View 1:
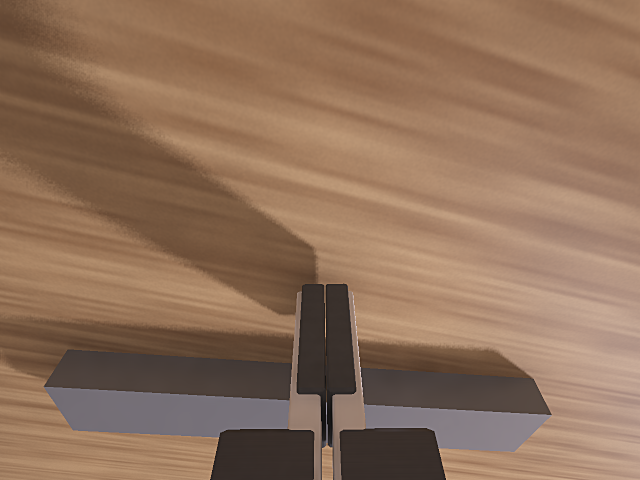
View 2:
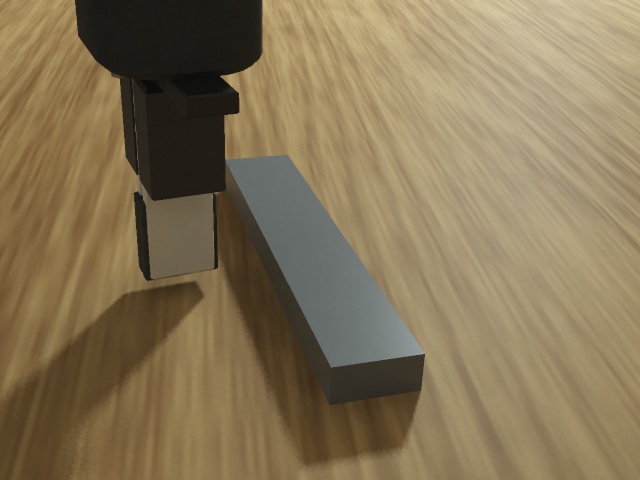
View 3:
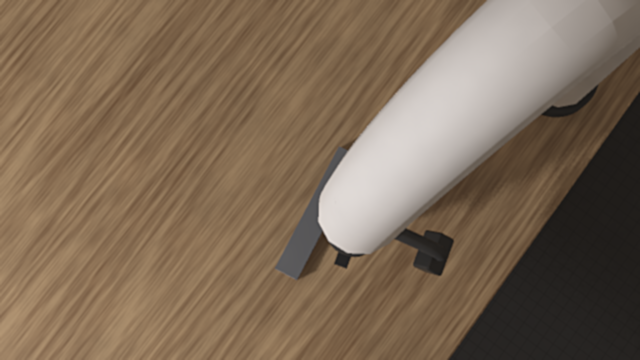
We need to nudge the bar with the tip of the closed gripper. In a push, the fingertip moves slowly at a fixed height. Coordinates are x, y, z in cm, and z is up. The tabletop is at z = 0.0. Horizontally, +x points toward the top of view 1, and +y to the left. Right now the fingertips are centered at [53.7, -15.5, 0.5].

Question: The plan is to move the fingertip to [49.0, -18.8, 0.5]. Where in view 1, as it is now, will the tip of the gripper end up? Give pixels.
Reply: [420, 409]

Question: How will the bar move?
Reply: It slides, and turns clockwise by about 20° (seen from above).
